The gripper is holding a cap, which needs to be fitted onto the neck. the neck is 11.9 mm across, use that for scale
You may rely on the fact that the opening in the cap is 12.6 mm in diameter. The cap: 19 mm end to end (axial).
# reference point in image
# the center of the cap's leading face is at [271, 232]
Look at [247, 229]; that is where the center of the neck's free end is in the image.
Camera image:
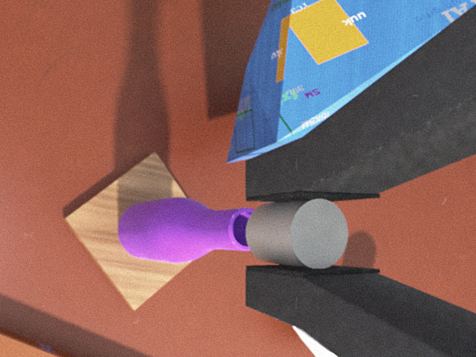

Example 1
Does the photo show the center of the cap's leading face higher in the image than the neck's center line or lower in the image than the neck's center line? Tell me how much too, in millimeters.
lower, 1 mm
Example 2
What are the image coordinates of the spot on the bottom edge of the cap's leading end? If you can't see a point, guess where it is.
[271, 263]
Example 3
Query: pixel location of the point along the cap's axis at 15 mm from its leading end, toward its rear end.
[308, 233]
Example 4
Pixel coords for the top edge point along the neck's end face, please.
[247, 207]
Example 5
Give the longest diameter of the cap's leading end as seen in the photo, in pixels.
61 px
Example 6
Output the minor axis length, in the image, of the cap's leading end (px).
52 px
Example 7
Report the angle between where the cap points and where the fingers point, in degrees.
1°
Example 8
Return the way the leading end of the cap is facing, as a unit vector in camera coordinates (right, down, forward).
[-0.37, -0.01, 0.93]
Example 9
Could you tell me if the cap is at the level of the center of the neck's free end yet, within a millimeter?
no
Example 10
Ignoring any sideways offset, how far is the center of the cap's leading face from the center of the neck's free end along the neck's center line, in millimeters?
12 mm
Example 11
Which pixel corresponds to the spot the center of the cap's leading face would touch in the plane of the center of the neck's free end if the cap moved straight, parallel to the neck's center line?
[247, 232]
